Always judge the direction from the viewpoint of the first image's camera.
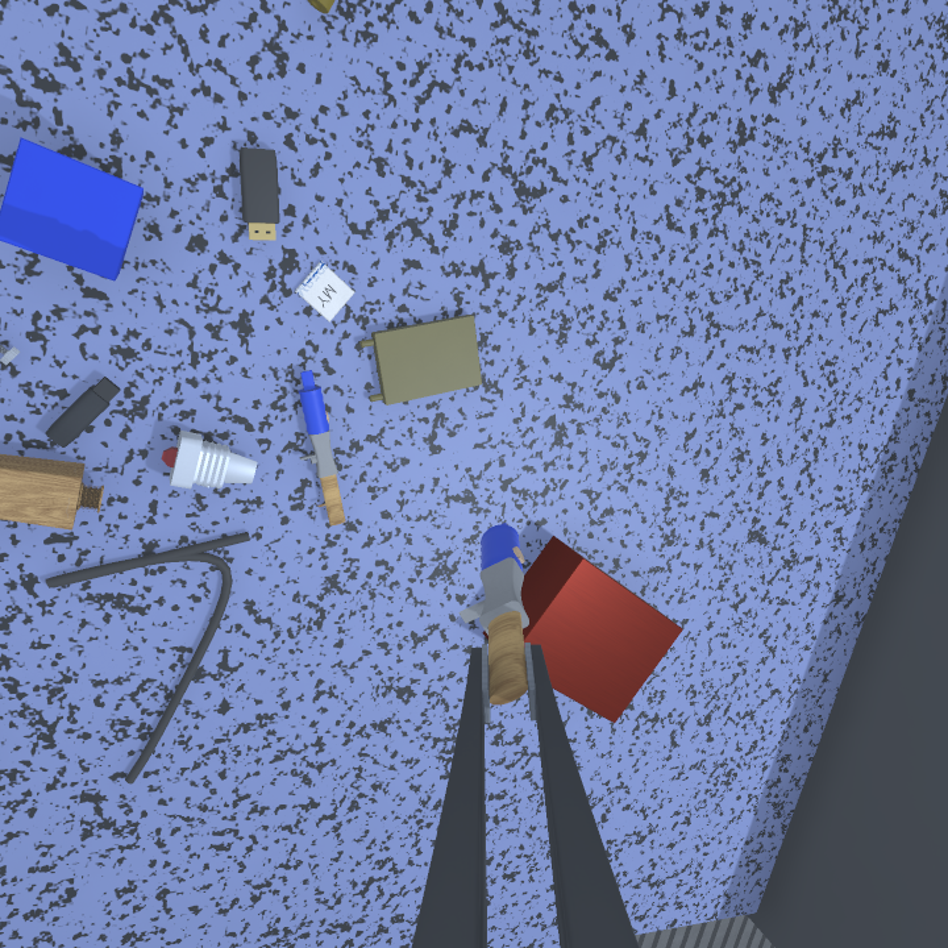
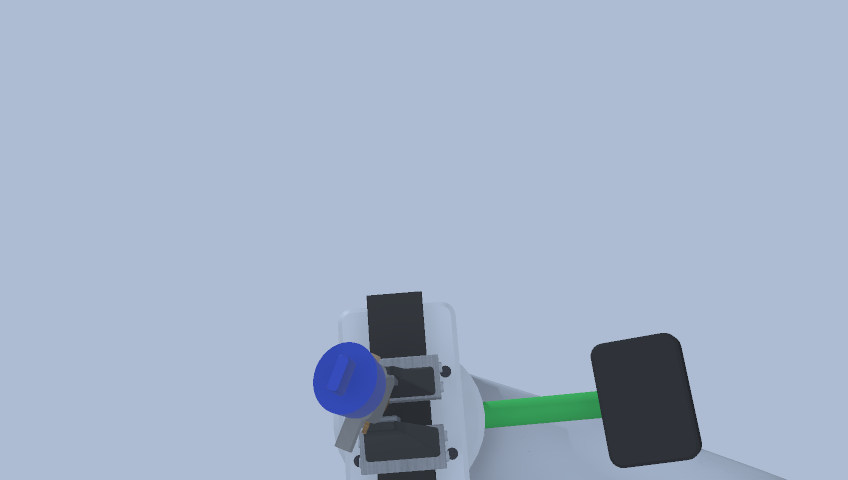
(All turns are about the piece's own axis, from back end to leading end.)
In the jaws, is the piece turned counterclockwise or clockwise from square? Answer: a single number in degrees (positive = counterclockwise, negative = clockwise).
25
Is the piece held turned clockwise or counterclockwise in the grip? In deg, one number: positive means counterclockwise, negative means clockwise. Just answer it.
25
